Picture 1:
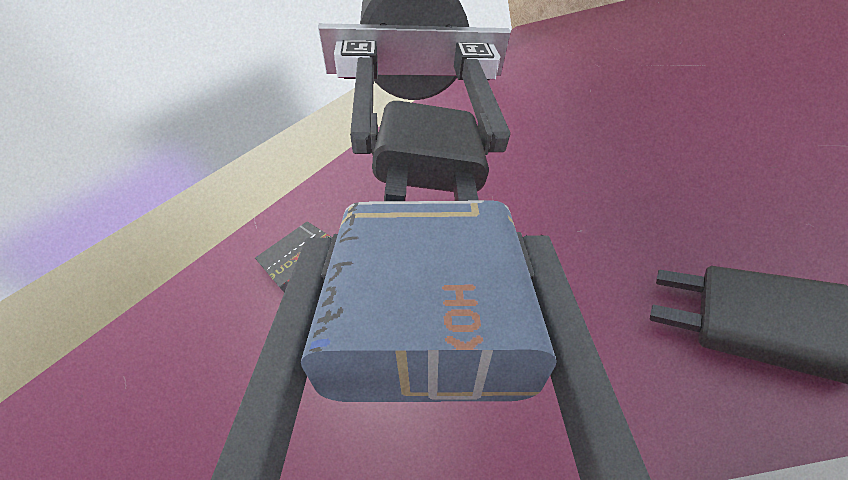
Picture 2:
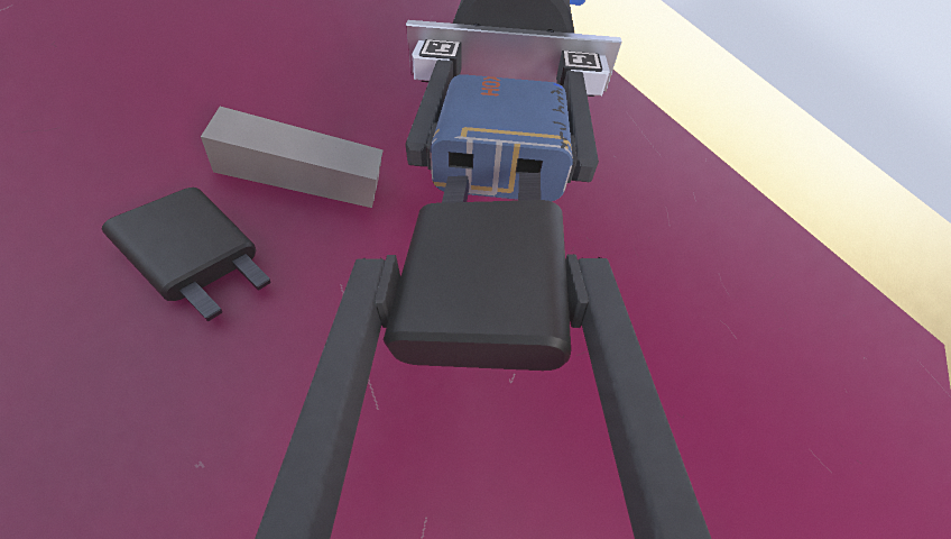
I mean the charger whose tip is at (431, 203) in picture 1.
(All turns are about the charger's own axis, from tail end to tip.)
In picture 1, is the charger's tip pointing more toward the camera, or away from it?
toward
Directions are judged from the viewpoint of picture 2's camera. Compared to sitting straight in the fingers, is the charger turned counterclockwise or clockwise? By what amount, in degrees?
7° counterclockwise
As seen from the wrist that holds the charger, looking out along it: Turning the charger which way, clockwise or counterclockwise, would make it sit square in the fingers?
clockwise
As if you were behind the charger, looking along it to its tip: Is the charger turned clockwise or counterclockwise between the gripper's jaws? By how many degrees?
7° counterclockwise
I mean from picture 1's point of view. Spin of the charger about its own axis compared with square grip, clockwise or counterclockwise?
clockwise
